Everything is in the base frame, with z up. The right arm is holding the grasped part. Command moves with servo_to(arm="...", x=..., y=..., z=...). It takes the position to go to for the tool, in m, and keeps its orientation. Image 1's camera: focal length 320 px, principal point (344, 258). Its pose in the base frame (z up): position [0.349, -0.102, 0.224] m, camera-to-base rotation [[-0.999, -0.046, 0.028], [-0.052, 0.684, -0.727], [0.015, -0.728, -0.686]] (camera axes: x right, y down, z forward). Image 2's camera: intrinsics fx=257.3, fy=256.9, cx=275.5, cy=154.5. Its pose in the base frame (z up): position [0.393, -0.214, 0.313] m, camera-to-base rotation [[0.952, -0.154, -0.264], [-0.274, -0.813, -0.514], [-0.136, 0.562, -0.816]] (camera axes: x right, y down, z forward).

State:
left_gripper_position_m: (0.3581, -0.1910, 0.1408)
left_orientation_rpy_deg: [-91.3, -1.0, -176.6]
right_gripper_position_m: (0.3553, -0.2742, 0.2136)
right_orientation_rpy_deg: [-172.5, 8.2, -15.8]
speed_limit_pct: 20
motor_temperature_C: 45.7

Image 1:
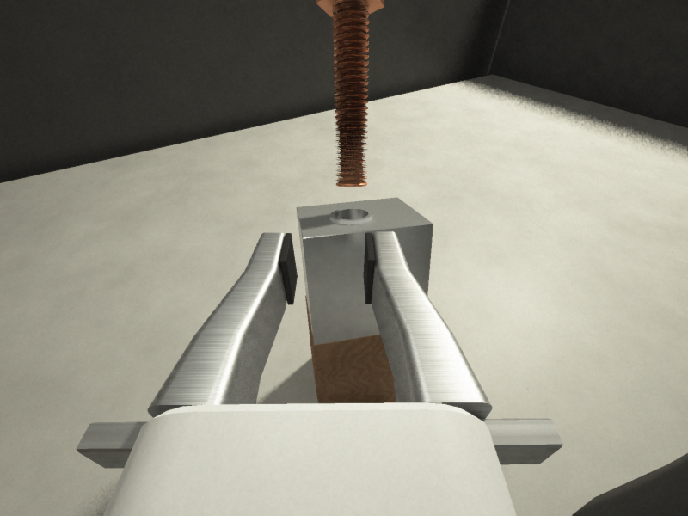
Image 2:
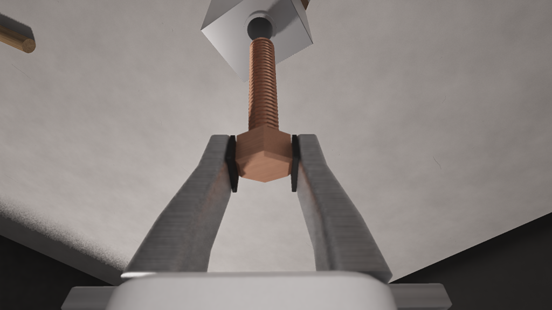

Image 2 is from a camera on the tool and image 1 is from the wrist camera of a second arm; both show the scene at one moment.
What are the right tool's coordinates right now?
(0.3553, -0.2742, 0.2136)
